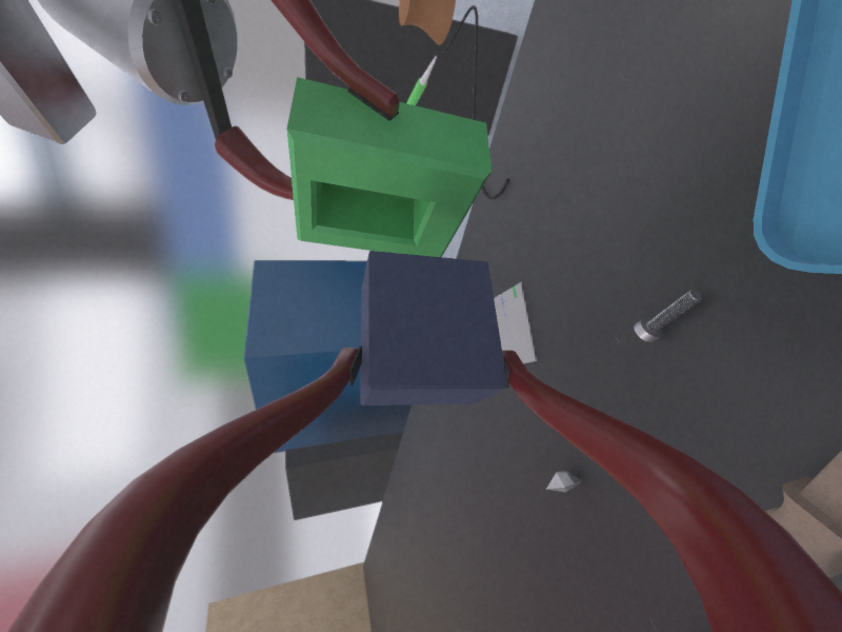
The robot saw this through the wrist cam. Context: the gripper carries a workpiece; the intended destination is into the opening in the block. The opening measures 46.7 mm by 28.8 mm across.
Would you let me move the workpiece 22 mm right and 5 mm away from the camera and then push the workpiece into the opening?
No. That move goes the wrong way. Tilt the workpiece's tail end 2.8° left, pivoting on its leading end. Move the workpiece 22 mm left and 5 mm away from the camera. Then push it straight in.
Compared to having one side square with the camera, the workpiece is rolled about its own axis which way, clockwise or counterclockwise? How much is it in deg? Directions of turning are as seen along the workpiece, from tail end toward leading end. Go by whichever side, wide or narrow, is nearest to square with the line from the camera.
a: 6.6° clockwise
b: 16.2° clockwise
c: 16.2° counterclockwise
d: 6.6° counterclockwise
b
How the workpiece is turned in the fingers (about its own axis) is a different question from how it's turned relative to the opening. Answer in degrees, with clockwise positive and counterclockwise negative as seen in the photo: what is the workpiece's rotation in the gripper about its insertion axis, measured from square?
+13.5°
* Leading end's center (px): (421, 273)
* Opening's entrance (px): (370, 217)
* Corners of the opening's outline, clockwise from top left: (315, 184), (430, 204), (413, 243), (316, 228)
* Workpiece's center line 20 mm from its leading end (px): (424, 319)
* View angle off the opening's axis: 51.6°
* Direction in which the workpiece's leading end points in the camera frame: [-0.06, -0.91, 0.41]
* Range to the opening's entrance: 16.5 cm
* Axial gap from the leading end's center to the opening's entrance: 31 mm
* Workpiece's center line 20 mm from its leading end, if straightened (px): (422, 319)
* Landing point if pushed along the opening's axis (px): (421, 212)
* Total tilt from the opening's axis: 3.1°
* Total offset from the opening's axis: 23 mm
